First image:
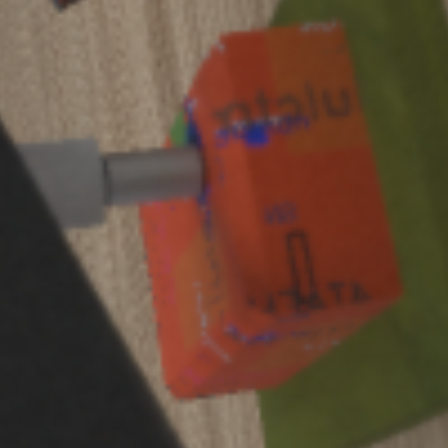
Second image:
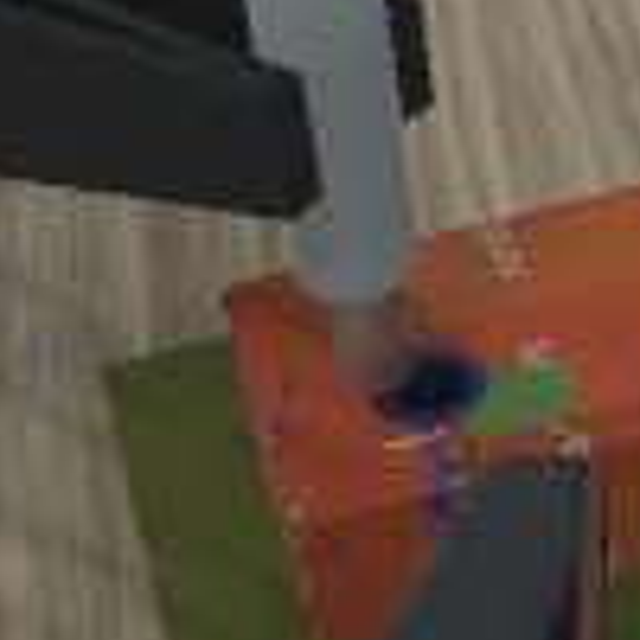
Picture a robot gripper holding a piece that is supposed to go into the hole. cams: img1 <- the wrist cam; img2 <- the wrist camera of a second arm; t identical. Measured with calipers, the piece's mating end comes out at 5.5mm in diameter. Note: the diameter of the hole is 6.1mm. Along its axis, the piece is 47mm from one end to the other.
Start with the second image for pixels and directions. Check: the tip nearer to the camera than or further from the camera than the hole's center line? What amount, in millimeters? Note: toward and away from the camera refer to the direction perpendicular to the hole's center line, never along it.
further, 1.5 mm

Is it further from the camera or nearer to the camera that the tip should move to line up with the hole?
nearer

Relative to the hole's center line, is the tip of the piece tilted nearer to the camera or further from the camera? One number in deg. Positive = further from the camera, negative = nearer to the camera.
0
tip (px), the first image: (203, 169)
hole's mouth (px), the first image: (195, 161)
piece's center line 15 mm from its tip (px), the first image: (58, 185)
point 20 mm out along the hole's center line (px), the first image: (6, 181)
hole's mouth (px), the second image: (429, 386)
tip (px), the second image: (379, 380)
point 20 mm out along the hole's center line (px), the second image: (394, 165)
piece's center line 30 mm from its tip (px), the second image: (321, 38)
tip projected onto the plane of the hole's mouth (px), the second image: (379, 381)
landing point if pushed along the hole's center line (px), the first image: (204, 169)
